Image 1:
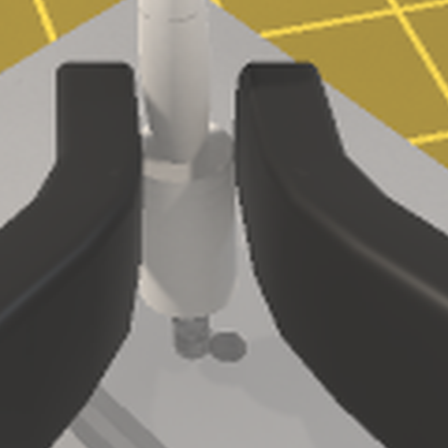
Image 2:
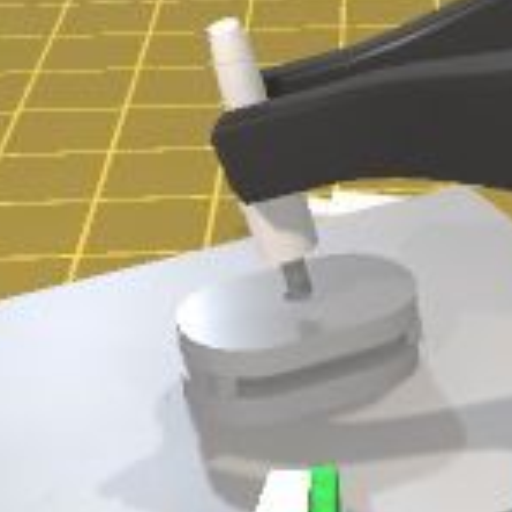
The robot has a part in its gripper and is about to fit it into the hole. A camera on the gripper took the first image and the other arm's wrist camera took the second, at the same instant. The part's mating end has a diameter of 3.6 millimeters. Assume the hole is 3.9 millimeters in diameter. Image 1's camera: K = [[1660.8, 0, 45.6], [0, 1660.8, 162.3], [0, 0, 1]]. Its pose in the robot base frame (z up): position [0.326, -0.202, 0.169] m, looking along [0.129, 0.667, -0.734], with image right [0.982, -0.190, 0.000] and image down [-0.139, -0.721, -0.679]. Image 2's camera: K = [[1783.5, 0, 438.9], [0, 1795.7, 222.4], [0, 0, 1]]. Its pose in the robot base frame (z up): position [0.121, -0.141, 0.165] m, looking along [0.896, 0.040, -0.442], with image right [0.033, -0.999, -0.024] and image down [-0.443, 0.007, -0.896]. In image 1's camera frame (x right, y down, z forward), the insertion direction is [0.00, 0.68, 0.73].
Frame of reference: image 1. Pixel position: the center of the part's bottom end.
(192, 347)
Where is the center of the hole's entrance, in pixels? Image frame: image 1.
(227, 346)
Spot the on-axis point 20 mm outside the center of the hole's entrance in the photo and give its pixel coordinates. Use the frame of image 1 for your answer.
(244, 216)
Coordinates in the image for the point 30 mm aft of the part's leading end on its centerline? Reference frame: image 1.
(177, 101)
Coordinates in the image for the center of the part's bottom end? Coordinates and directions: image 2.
(301, 292)
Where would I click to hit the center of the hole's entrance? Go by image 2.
(296, 295)
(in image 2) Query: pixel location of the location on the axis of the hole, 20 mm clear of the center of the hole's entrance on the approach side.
(288, 177)
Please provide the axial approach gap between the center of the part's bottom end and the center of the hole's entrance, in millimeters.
2.8 mm
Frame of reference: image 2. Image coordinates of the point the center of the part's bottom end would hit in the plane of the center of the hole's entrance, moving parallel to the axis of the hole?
(302, 308)
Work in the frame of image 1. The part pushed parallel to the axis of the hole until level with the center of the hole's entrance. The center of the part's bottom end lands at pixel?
(190, 363)
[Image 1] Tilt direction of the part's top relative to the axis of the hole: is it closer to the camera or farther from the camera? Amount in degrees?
Farther, 8.4°
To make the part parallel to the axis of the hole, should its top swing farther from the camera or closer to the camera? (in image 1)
Closer
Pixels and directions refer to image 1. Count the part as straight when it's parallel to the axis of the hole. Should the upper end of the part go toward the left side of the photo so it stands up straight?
No
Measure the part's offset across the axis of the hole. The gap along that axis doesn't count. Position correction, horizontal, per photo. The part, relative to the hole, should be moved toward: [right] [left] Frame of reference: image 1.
Right
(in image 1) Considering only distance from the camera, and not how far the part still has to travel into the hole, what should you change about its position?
Move it farther from the camera
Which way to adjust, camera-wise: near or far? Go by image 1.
Far.
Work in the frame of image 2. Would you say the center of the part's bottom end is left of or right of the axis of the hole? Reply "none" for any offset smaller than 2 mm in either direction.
none
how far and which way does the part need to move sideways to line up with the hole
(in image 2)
0.8 mm left
